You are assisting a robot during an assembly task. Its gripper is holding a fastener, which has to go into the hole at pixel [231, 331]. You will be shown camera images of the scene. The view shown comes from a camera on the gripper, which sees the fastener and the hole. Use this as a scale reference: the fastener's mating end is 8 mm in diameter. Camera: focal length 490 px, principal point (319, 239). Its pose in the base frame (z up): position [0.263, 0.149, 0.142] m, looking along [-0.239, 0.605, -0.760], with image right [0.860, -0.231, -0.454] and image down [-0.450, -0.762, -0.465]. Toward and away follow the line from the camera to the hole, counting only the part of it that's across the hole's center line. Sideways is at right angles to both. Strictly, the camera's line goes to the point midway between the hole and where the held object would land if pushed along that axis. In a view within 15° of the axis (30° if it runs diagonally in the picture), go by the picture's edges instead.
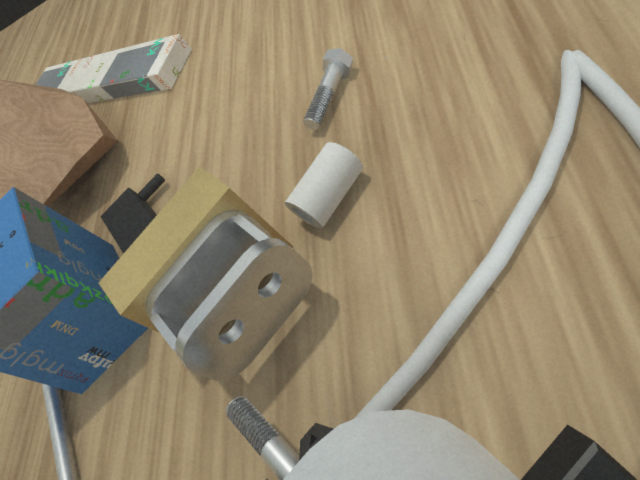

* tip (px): (236, 406)
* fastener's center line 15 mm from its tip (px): (264, 439)
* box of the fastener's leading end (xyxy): [225, 395, 246, 416]
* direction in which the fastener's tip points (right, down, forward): [-0.65, -0.41, 0.64]
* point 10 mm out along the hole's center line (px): (248, 350)
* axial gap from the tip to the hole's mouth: 11.7 mm
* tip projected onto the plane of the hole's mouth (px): (217, 382)

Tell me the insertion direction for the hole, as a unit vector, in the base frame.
[-0.50, 0.87, 0.00]

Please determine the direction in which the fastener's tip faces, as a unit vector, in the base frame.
[-0.53, 0.85, 0.00]

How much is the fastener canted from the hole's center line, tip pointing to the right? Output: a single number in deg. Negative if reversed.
-2

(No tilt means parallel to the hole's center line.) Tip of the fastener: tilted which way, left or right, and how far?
2° to the left

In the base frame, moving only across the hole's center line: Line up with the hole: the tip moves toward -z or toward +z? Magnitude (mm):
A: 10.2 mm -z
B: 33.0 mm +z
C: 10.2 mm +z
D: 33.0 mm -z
C

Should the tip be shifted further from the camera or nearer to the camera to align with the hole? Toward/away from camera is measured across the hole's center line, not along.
nearer

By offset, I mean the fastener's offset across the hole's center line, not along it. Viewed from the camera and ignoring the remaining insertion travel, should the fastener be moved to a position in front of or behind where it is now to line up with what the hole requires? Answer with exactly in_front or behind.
in_front

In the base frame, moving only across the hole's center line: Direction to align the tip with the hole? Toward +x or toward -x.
+x
